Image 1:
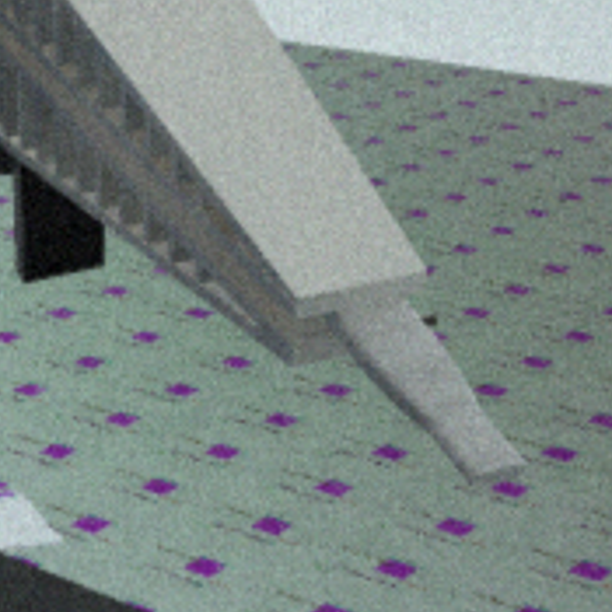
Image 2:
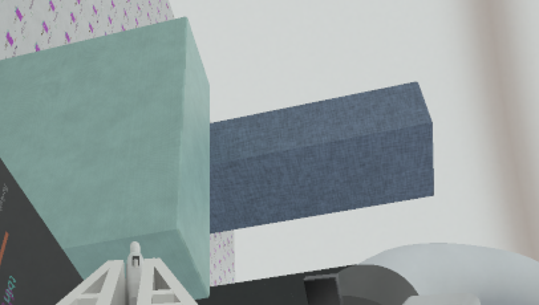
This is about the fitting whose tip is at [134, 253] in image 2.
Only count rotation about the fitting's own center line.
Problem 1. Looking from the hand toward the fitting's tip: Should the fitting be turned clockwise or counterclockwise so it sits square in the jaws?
Counterclockwise
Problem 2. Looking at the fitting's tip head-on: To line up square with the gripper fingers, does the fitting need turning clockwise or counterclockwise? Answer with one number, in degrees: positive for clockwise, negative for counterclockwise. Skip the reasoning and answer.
5
